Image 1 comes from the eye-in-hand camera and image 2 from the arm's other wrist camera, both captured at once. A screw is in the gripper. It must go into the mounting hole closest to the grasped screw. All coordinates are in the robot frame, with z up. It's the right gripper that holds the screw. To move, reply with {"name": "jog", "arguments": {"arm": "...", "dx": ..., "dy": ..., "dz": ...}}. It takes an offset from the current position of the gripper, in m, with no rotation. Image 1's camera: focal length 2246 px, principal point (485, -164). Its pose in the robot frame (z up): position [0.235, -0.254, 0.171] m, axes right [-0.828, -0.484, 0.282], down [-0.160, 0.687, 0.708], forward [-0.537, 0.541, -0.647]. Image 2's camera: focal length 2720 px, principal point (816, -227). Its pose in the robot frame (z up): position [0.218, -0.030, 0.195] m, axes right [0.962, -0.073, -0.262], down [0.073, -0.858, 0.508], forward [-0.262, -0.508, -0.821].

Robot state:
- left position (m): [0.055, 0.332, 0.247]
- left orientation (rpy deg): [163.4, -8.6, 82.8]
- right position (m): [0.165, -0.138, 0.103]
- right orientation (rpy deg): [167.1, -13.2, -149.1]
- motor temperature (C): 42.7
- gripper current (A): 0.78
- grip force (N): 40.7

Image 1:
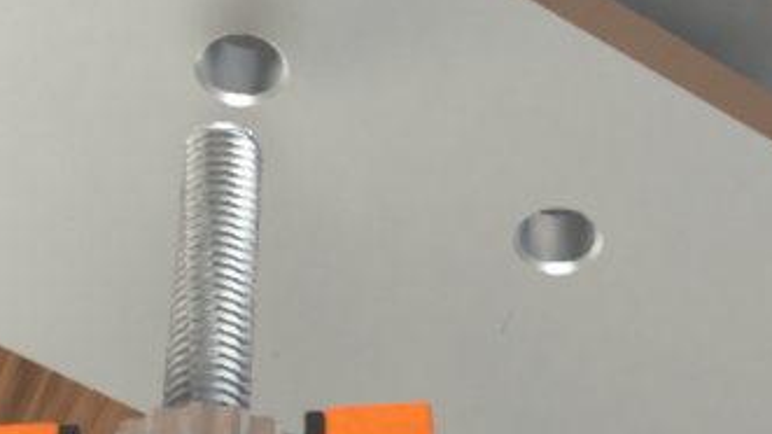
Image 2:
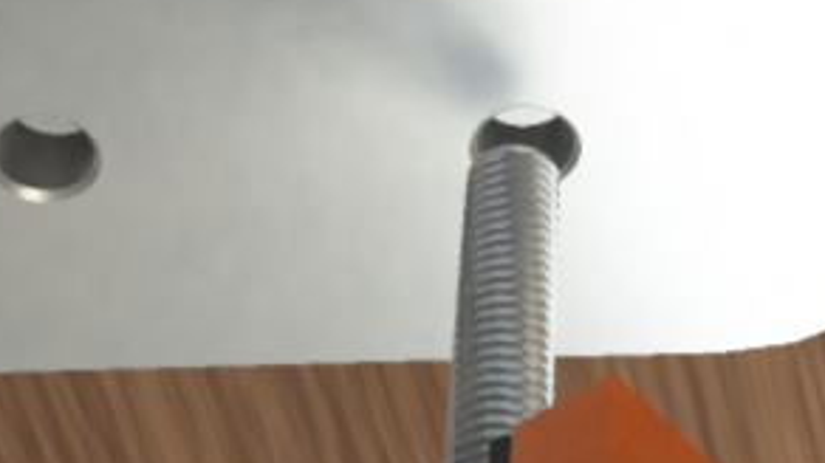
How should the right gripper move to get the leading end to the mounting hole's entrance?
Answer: {"name": "jog", "arguments": {"arm": "right", "dx": -0.002, "dy": -0.003, "dz": -0.006}}
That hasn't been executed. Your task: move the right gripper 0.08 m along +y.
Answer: {"name": "jog", "arguments": {"arm": "right", "dx": 0.000, "dy": 0.080, "dz": 0.000}}
